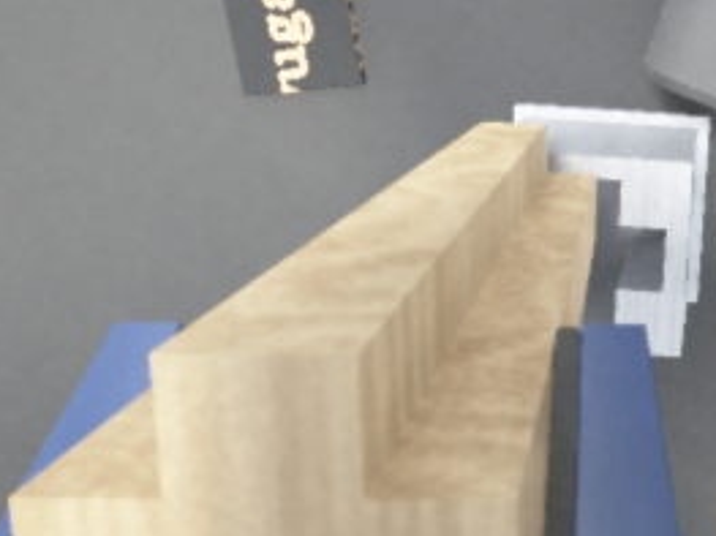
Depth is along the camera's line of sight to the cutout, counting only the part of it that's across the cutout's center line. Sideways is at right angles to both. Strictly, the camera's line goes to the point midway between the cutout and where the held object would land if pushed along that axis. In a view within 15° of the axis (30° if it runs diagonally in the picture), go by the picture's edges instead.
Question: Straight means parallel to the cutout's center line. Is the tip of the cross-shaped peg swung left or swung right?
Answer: It's swung left.
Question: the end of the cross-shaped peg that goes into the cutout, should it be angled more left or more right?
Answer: right
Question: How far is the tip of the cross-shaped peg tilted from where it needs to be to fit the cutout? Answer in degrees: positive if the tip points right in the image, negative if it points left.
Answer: -3°
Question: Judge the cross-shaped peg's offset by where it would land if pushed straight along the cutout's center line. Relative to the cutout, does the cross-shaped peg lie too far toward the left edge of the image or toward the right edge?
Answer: It lies too far toward the left edge.
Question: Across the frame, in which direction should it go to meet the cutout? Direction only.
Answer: right
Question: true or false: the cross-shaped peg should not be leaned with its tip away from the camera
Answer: true
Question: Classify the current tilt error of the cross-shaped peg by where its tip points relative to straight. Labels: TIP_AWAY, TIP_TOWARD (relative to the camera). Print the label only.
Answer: TIP_AWAY
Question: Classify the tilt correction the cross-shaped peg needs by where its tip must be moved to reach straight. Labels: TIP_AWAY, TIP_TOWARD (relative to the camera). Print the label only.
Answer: TIP_TOWARD
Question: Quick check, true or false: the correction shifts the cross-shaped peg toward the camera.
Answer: False
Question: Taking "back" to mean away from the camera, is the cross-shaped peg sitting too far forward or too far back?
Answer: too far forward
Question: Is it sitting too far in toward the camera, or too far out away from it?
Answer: Too far in toward the camera
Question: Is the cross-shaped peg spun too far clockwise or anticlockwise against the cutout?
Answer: anticlockwise
